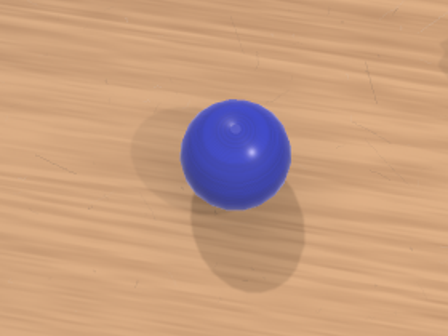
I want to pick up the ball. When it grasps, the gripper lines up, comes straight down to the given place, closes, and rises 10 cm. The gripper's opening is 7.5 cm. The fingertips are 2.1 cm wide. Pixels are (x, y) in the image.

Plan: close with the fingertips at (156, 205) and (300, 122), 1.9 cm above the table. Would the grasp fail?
No
